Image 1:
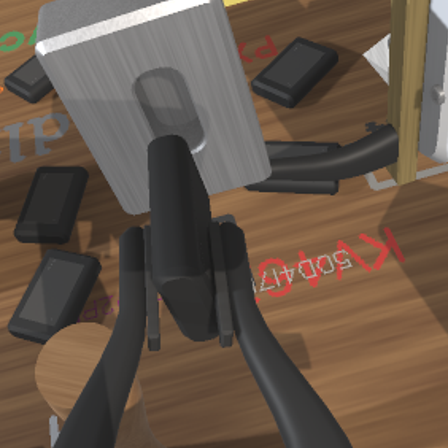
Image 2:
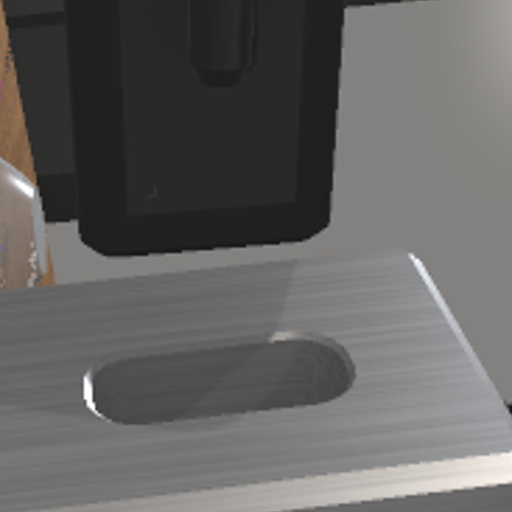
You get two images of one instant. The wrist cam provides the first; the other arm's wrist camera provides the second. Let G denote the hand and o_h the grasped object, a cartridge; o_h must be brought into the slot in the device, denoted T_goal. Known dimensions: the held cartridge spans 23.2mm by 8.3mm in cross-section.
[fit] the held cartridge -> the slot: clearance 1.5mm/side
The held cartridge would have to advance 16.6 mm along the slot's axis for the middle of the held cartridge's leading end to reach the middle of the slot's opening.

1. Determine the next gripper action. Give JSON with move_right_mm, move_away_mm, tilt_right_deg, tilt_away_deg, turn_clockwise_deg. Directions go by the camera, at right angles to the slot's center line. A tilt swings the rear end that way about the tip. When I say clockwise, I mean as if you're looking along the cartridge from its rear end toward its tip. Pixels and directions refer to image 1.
{"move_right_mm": -0.4, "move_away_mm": -1.2, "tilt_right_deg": 1, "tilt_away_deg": 1, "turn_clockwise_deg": 0}

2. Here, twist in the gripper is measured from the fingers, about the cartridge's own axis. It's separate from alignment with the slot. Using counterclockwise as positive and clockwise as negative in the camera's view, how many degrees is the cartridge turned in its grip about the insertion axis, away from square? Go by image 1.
+17°

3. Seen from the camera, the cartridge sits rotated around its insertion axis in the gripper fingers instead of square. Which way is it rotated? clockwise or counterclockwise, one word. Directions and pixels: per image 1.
counterclockwise
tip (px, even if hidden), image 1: (179, 170)
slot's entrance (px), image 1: (170, 115)
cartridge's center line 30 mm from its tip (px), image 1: (189, 285)
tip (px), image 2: (204, 235)
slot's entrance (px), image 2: (219, 375)
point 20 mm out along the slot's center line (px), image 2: (216, 201)
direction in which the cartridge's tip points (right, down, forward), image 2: [0.02, 0.83, 0.56]
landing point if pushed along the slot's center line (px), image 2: (207, 377)
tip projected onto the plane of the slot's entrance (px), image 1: (173, 119)

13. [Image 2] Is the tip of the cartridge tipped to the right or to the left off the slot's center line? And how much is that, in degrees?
left, 1°

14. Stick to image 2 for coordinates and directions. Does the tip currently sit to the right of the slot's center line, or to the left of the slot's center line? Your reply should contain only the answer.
left
